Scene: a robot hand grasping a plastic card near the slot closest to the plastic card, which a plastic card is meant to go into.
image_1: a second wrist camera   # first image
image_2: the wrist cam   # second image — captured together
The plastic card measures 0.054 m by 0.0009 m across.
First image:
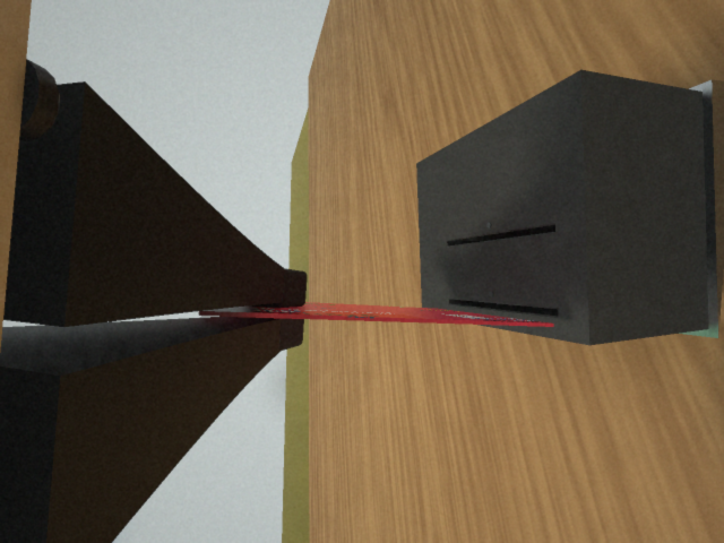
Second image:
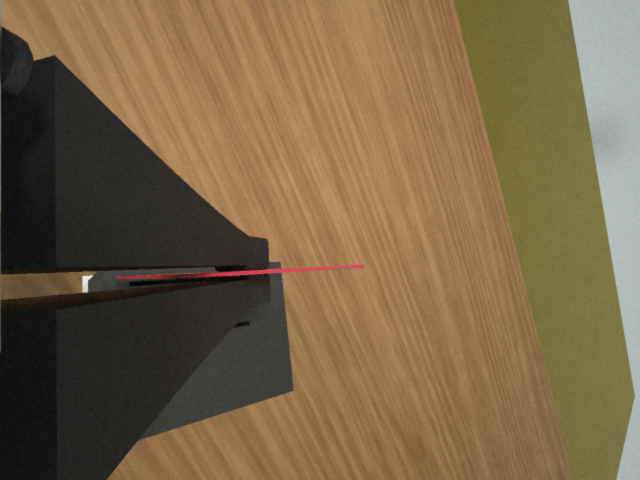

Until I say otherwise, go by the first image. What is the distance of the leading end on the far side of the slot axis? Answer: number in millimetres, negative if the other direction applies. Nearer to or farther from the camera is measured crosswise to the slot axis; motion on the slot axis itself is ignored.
-6.5
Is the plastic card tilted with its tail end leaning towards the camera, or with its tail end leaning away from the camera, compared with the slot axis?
Towards
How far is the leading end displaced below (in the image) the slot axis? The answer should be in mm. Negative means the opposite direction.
+3.0
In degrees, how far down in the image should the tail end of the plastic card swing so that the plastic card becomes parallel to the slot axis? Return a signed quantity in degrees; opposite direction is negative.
+6
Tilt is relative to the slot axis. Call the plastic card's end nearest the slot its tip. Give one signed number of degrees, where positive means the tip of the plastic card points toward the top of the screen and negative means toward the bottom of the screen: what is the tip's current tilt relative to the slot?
-6
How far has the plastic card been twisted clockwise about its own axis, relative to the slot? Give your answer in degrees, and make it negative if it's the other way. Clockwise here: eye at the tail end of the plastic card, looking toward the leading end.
0
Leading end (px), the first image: [484, 315]
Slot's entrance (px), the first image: [492, 306]
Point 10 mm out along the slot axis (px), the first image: [468, 308]
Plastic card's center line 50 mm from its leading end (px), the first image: [338, 309]
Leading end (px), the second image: [184, 274]
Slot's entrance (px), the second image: [193, 280]
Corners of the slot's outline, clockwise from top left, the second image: [130, 281], [245, 275], [245, 278], [130, 286]
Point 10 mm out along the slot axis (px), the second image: [201, 277]
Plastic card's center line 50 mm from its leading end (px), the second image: [230, 272]
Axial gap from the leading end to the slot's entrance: 8.6 mm
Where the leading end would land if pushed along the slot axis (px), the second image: [178, 276]
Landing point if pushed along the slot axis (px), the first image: [506, 313]
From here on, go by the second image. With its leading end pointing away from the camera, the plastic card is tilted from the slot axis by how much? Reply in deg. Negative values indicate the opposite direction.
+4
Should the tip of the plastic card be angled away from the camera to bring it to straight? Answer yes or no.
no
